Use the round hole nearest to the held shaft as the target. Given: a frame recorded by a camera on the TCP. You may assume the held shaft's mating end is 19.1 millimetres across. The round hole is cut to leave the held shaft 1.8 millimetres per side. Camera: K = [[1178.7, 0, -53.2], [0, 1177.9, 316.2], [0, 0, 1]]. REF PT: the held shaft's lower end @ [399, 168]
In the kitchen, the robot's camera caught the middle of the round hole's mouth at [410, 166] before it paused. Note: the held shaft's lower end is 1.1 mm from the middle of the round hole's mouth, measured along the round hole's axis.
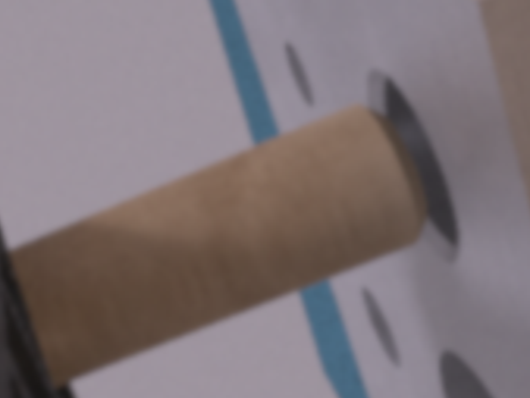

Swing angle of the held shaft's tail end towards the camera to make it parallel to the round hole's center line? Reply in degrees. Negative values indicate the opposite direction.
0
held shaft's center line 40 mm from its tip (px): [99, 291]
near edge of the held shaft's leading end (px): [413, 162]
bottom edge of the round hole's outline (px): [446, 251]
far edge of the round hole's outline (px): [391, 174]
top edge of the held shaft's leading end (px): [375, 112]
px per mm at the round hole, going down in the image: 8.1
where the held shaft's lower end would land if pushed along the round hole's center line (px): [408, 164]
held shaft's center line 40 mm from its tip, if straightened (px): [98, 289]
